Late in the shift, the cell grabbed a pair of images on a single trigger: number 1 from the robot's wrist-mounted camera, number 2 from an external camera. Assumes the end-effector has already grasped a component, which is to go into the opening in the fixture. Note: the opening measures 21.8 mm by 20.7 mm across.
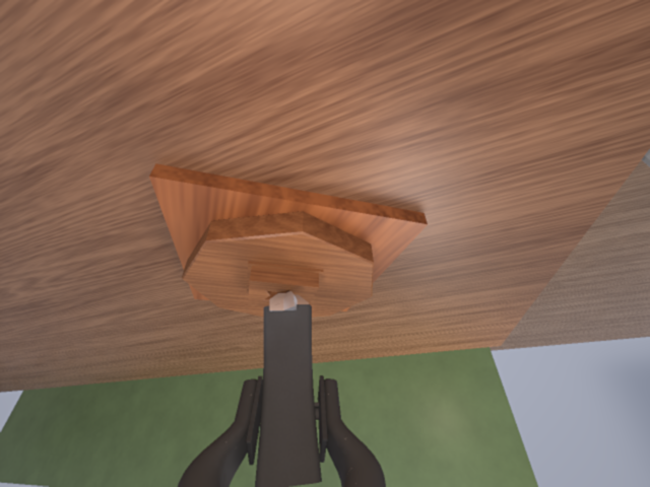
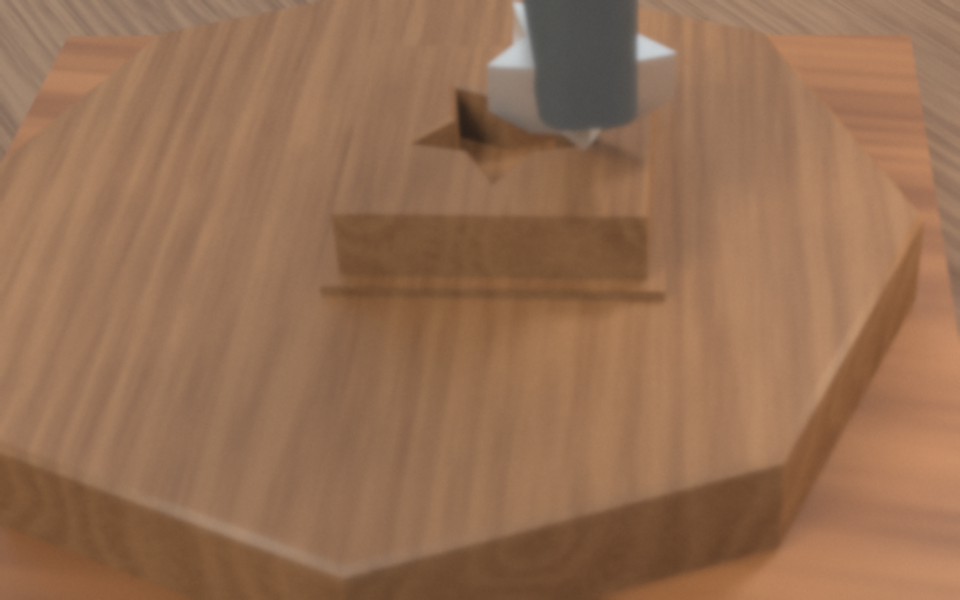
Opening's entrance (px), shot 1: [281, 297]
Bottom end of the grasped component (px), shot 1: [287, 295]
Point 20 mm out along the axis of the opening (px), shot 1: [278, 331]
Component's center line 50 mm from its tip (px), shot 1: [288, 399]
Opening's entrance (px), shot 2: [502, 125]
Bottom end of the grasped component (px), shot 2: [577, 119]
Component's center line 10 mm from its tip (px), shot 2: [578, 48]
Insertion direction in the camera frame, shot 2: [0.06, 0.78, 0.62]
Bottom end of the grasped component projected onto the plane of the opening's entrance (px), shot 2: [578, 138]
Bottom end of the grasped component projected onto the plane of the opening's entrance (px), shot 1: [288, 291]

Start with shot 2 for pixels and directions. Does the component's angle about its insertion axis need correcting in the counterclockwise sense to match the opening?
No.

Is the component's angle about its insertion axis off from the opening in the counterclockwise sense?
Yes.

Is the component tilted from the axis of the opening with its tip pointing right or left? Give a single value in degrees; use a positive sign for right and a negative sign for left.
-2

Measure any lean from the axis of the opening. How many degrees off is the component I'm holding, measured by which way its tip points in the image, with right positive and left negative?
-2°

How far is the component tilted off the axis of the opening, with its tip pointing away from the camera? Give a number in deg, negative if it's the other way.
4

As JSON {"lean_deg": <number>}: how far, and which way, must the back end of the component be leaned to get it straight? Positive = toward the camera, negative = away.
{"lean_deg": -4}

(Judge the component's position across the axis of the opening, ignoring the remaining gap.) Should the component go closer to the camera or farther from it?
Farther

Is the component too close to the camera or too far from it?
Too close

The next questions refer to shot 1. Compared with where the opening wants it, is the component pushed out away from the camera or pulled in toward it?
Pulled in

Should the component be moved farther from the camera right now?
Yes
